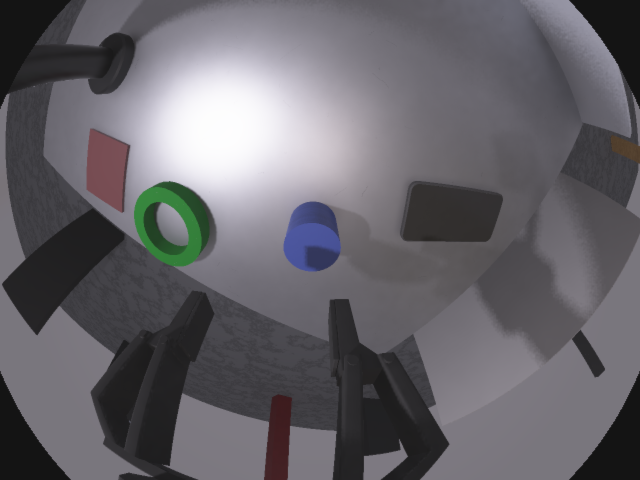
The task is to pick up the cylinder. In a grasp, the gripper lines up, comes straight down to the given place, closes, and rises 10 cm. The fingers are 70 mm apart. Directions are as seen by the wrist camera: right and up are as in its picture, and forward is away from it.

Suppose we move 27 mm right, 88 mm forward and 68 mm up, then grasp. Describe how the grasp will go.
It slips out as the fingers close.

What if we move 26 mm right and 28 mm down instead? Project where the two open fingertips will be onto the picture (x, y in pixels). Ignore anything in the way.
[253, 350] and [370, 352]

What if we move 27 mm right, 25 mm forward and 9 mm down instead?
[264, 309] and [366, 310]

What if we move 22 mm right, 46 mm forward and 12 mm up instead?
[263, 274] and [355, 275]

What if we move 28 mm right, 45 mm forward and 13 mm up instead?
[270, 272] and [363, 273]
